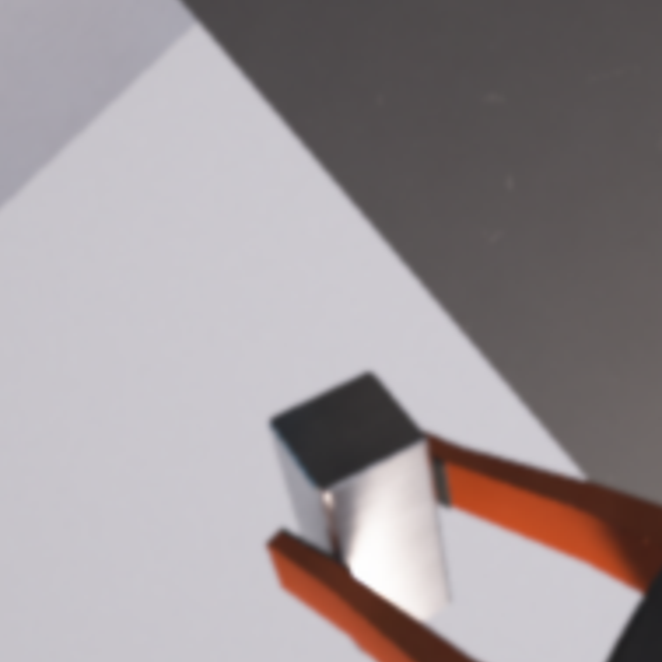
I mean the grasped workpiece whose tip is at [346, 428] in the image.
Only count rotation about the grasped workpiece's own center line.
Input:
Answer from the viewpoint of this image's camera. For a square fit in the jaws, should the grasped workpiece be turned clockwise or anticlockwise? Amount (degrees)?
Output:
22° anticlockwise

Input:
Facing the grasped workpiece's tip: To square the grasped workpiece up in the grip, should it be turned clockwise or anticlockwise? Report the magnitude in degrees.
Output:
22° anticlockwise
